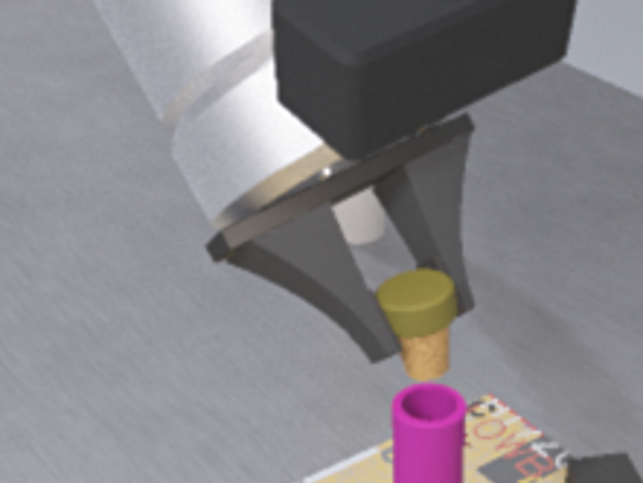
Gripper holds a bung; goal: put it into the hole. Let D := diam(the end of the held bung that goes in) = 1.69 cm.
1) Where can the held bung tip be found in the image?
[427, 368]

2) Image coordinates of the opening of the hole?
[429, 404]

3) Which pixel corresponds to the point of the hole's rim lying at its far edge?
[429, 387]

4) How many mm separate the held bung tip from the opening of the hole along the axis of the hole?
13.1 mm

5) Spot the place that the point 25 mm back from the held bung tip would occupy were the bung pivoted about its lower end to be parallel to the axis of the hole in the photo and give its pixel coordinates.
[428, 296]

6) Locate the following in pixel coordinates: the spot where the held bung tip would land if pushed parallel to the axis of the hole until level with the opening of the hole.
[427, 403]

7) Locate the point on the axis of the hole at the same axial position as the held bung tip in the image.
[429, 369]

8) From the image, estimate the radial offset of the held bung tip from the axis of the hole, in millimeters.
0.8 mm
